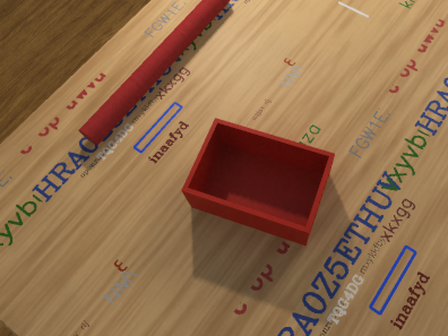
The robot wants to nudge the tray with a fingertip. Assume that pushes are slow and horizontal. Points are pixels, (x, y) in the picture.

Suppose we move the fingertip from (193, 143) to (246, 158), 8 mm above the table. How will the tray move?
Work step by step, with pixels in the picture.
In the picture, it goes mostly right.
The center of mass is at (260, 183). Projected to the push's height, it's at (261, 187).
The push's line passes above the center of mass.
Pushing right, above the center of mass, turns it clockwise.
Answer: It slides, and turns clockwise by about 15° (seen from above).
